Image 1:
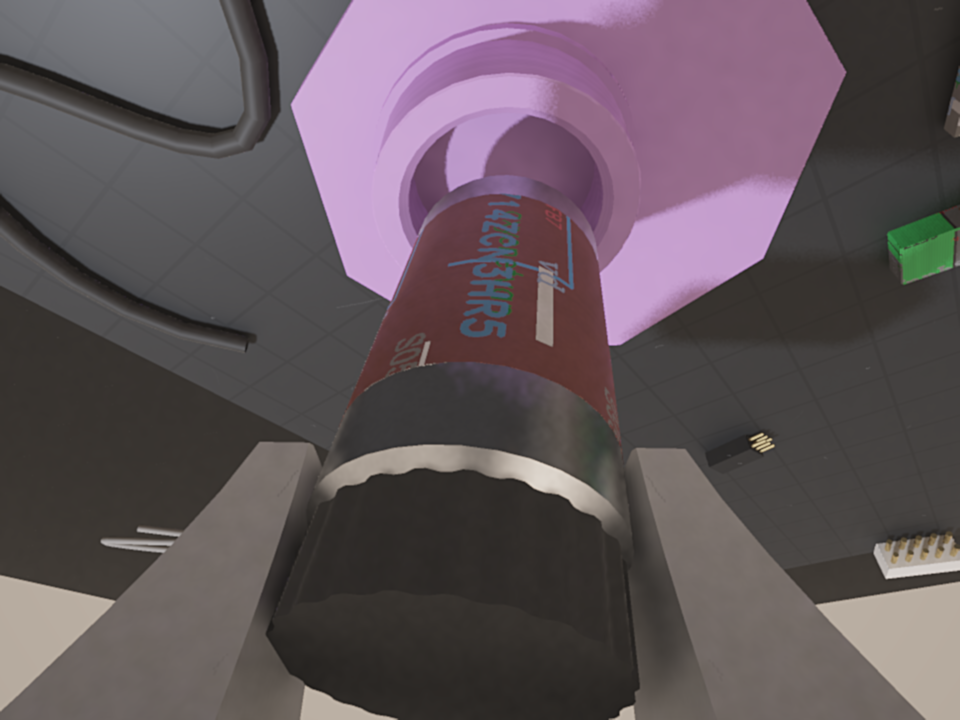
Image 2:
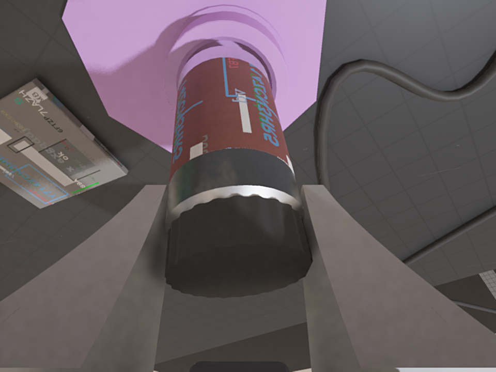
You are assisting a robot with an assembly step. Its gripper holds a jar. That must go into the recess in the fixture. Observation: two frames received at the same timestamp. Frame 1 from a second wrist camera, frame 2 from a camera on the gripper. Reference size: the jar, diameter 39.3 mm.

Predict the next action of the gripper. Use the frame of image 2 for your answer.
Tilt the jar's tail end 7° to the left and 7° toward the viewer, pivoting on its leading end. Shift the jar 5.1 mm away from the viewer. Then push it straight in.
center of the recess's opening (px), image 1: (505, 214)
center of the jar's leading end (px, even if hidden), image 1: (506, 259)
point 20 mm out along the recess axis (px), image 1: (507, 273)
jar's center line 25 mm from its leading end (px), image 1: (496, 327)
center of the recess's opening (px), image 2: (226, 91)
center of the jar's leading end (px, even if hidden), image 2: (224, 88)
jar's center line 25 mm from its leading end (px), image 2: (227, 125)
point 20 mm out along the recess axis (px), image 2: (224, 112)
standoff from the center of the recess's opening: 9.0 mm
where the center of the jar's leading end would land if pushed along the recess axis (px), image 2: (225, 80)
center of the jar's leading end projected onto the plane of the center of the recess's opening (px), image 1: (505, 234)
